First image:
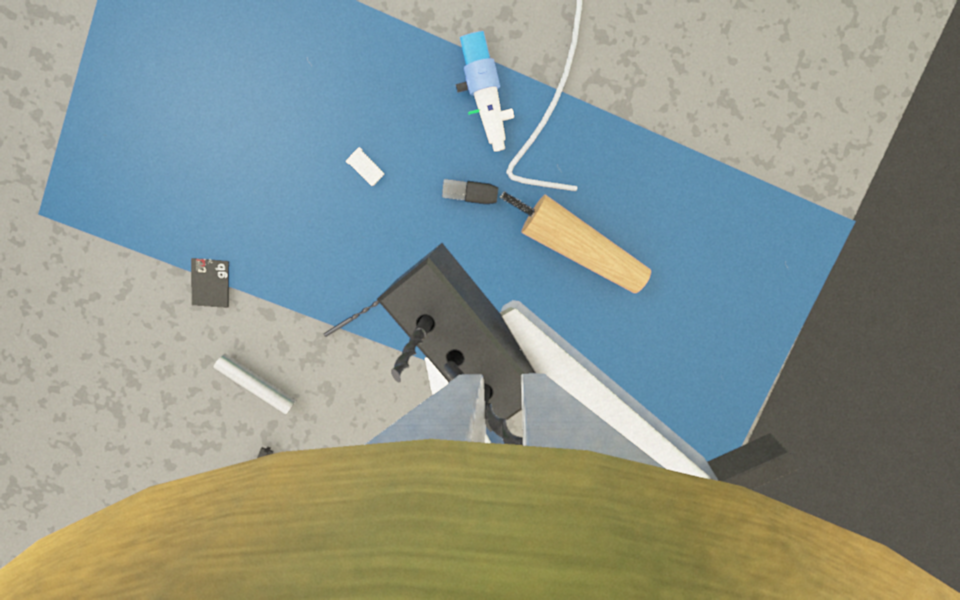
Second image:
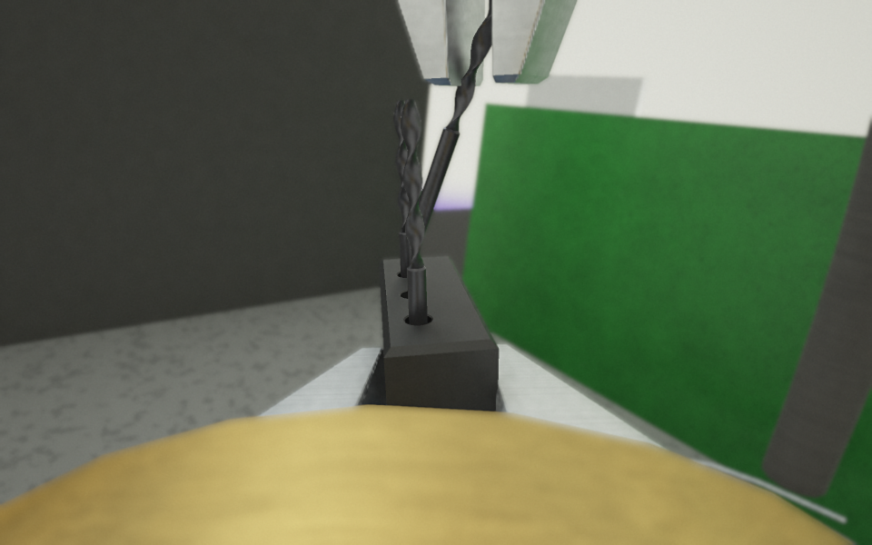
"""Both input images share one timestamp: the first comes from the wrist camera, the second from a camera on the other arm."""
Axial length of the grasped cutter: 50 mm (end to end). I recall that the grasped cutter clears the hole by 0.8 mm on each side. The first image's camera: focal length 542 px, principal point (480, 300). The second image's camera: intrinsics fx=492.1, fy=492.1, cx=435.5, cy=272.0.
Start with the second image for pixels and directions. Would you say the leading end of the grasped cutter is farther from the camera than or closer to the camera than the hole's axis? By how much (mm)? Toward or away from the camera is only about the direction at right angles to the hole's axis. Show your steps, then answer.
The second image: leading end at (415, 237), hole at (412, 293)
The first image: leading end at (449, 367), hole at (455, 358)
Let g be the gap along the axis, d the offset away from the second image's camera, and s the offset to the right in the second image
s ≈ 1.0 mm
In the second image it looks 11.2 mm out along the axis: 0.93 g + 0.37 d = 11.2
In the first image it looks -0.6 mm across the axis (right is positive): -0.79 d + 0.62 s = -0.6
Solving: g = 11.4 mm, d = 1.5 mm
=> 1.5 mm farther

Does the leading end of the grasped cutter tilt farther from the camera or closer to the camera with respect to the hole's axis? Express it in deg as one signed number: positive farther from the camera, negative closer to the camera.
10

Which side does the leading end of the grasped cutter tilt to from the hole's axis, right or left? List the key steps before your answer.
Leading end at (415, 237)
30 mm back along its center line: (467, 86)
If it were straight, that would be at (409, 76)
The difference has a component of 56.2 px right
At about 5.65 px/mm, that's 56.2 / 5.65 = 9.9 mm
Its back end leans asin(9.9 / 30) = 19° that way, so its leading end points left
=> Left
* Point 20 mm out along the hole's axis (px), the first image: (445, 387)
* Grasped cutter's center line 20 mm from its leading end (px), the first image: (472, 393)
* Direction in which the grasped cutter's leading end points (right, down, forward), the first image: [-0.30, -0.17, 0.94]
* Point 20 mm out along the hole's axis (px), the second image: (408, 196)
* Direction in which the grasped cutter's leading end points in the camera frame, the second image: [-0.32, 0.84, 0.44]
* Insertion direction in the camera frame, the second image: [0.02, 0.95, 0.33]
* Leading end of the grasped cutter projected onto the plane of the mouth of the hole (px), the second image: (417, 291)
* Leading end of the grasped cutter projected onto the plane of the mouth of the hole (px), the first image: (454, 352)

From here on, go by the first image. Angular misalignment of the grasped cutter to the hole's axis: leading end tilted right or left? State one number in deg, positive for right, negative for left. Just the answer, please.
-19

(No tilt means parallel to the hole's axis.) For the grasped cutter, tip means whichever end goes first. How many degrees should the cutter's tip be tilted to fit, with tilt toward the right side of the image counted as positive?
19°
